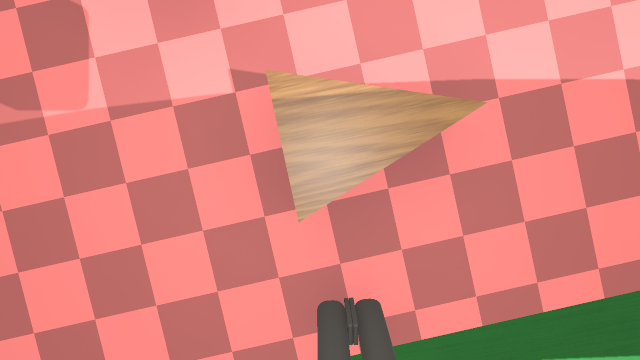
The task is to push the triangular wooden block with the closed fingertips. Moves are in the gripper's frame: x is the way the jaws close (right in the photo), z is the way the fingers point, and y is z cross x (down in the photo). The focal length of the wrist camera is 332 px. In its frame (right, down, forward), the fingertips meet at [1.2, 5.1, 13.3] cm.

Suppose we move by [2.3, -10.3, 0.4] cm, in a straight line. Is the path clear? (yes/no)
no

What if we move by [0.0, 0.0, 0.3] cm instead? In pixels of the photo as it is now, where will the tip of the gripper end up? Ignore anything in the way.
[348, 302]

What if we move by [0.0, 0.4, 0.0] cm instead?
[348, 313]
